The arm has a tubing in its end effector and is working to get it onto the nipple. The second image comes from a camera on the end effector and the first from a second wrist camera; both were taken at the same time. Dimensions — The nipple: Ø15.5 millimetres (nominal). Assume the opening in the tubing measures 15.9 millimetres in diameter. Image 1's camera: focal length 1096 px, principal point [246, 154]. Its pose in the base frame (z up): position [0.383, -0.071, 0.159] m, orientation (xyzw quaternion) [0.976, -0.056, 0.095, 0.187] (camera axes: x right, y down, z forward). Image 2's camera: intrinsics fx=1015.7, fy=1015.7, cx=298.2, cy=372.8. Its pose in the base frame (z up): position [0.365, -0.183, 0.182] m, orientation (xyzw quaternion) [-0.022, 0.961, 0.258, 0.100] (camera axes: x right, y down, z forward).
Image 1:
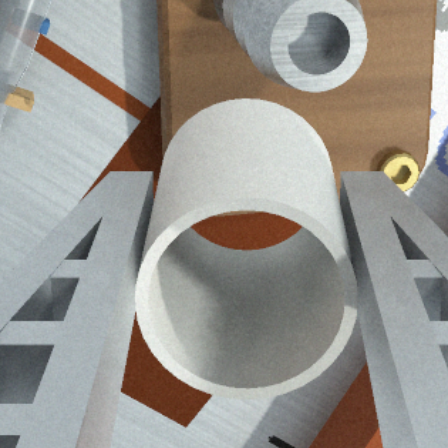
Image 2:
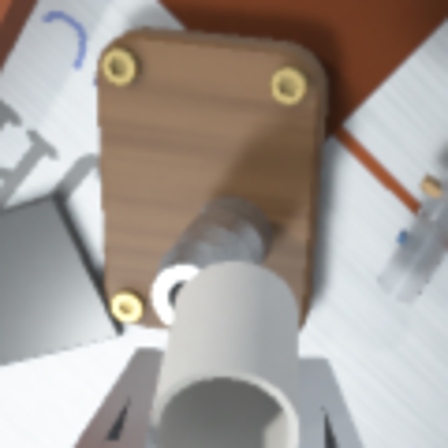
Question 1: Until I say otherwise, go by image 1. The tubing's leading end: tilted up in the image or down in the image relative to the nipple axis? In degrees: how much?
Down, 2°
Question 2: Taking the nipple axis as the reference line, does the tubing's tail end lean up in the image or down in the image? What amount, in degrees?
Up, 2°
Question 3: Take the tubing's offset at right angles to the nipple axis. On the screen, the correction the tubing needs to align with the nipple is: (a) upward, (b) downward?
(a) upward
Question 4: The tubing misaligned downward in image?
Yes
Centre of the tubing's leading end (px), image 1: [246, 180]
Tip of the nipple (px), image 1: [319, 43]
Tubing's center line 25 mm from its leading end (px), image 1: [246, 285]
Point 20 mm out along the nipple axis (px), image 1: [370, 94]
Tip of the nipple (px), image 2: [188, 300]
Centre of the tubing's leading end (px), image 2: [236, 316]
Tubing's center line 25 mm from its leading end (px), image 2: [226, 417]
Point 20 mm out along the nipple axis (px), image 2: [148, 357]
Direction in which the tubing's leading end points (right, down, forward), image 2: [0.00, -0.55, 0.84]
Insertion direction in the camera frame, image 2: [0.20, -0.49, 0.85]
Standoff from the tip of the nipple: 19.2 mm
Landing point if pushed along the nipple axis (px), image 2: [267, 263]
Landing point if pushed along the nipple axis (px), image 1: [213, 120]
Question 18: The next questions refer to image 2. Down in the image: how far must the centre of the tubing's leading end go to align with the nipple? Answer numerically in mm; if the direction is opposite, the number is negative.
7.9
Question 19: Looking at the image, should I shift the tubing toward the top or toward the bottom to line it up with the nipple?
Shift it toward the bottom of the image.
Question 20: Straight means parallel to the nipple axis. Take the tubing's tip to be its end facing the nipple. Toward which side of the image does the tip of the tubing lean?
Left
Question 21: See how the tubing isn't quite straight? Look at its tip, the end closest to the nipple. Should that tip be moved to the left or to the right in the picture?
Right
